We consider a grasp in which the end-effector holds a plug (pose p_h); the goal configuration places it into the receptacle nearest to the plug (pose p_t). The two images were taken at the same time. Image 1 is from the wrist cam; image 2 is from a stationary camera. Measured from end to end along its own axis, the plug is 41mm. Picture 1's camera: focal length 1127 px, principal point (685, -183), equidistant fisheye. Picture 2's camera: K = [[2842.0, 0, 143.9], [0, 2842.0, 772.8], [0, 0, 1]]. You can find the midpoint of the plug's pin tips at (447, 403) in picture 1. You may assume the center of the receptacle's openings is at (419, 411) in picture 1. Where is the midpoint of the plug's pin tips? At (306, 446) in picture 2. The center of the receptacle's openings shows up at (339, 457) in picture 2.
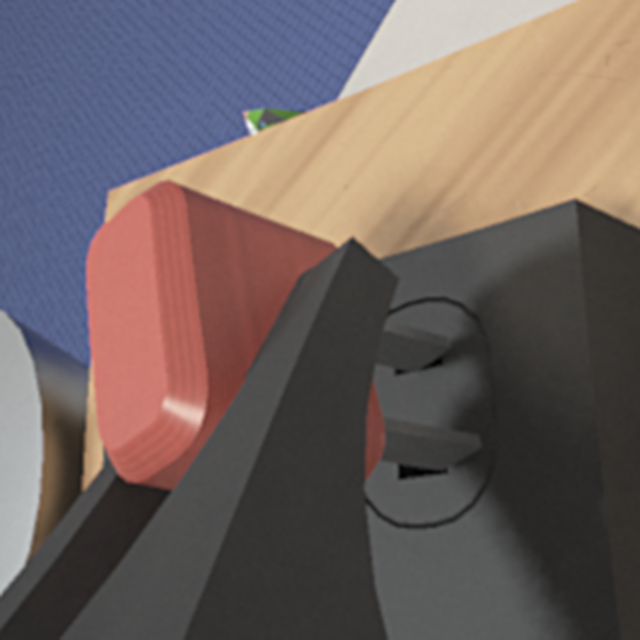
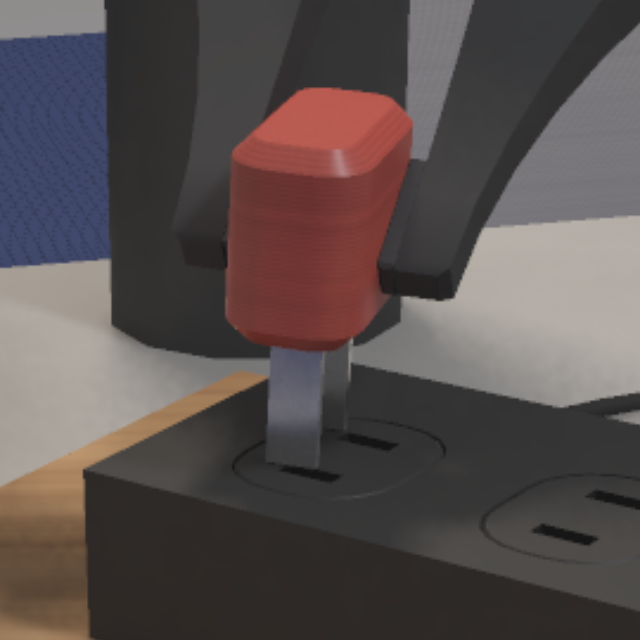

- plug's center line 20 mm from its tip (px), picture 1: (305, 371)
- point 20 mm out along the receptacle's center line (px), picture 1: (286, 379)
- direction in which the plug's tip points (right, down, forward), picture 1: [0.56, 0.50, 0.66]
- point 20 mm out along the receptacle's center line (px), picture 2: (340, 299)
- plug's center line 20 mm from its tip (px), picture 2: (315, 291)
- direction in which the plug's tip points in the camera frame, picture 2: [-0.02, 0.87, 0.50]
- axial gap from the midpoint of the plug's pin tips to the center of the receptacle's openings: 0 mm
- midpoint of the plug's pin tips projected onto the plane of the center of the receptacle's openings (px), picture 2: (306, 450)
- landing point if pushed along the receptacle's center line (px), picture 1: (450, 404)

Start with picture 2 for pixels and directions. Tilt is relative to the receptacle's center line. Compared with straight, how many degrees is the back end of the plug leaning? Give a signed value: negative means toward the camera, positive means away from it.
-2.3°

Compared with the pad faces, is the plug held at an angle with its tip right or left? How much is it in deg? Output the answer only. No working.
0.0°

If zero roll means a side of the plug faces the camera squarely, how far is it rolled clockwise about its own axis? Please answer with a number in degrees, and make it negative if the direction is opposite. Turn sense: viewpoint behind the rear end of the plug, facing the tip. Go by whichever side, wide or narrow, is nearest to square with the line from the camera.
+15.1

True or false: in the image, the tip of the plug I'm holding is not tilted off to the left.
False

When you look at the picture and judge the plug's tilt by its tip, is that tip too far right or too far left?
The tip is too far left.

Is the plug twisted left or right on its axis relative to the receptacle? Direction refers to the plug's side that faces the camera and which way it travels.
right

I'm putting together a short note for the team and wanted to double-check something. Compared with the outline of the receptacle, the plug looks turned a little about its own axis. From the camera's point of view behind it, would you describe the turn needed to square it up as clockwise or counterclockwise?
Clockwise

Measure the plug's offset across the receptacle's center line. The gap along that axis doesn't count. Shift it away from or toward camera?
Toward

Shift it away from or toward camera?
Toward

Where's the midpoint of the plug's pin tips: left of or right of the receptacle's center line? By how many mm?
4 mm left

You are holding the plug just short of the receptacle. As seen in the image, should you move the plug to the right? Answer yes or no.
Yes

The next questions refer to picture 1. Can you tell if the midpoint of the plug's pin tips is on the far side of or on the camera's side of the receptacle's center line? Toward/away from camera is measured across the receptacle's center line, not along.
camera's side
